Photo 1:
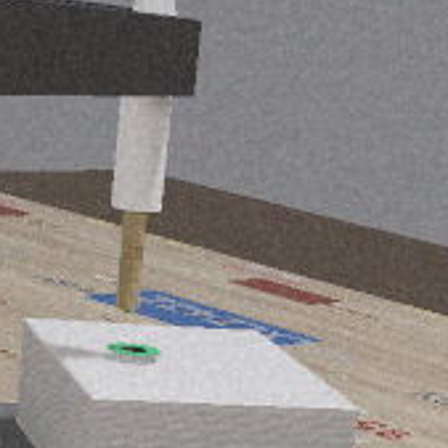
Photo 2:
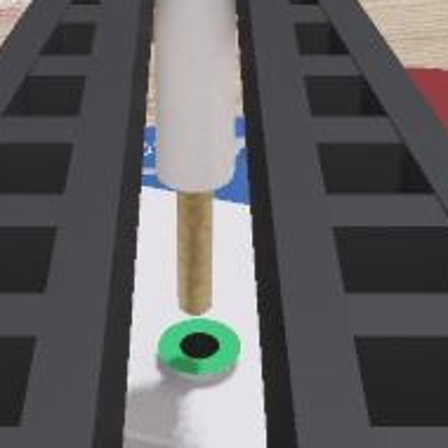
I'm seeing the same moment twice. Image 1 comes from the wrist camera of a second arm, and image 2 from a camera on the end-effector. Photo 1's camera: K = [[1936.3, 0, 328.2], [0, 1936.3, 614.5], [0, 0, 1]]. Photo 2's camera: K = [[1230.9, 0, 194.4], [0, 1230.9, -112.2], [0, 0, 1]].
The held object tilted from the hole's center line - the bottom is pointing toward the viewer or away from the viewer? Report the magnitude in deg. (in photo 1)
0°
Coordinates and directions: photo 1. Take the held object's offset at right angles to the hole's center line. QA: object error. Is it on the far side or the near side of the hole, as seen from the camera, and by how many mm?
Near side, 0.6 mm
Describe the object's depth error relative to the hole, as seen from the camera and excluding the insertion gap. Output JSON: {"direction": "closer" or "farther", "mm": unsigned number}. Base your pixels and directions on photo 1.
{"direction": "closer", "mm": 0.6}
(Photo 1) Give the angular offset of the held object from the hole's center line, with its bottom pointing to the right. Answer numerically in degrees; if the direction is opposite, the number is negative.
0
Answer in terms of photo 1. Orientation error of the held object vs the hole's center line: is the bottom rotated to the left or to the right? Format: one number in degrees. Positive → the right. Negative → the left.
0
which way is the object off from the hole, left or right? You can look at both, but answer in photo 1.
left
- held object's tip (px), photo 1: (126,310)
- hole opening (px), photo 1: (134,349)
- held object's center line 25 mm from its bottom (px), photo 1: (139,166)
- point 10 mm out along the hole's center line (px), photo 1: (139,293)
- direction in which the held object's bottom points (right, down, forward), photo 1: [-0.13, 0.93, 0.33]
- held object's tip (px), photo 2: (195,308)
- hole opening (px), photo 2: (199,345)
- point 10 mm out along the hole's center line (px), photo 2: (199,273)
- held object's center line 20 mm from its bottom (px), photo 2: (195,154)
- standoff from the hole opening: 6.8 mm
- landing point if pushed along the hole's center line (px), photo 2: (195,357)
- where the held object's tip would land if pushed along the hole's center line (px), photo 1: (122,348)
